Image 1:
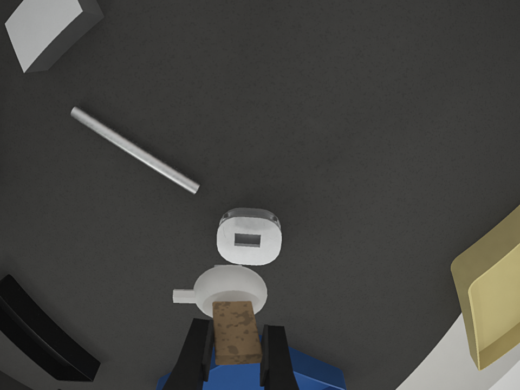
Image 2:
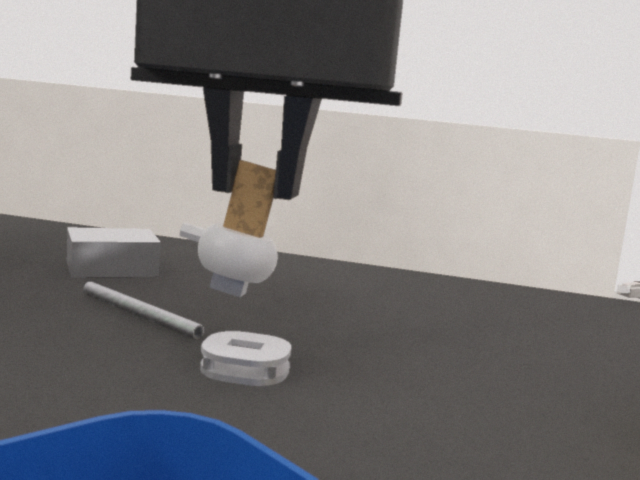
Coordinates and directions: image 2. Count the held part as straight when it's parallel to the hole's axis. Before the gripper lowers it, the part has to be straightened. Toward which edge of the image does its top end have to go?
Left
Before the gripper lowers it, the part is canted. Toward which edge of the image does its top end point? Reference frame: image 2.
Right
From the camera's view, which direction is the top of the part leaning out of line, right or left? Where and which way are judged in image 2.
Right
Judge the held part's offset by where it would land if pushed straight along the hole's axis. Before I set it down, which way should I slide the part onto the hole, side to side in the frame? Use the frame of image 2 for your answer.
Right
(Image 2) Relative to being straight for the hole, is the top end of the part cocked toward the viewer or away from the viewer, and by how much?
Away from the viewer, 2°
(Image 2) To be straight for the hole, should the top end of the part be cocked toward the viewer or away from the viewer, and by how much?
Toward the viewer, 2°
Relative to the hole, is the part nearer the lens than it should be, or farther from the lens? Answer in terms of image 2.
Nearer
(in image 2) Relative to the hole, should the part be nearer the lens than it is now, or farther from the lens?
Farther
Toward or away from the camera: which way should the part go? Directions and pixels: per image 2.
Away from the camera
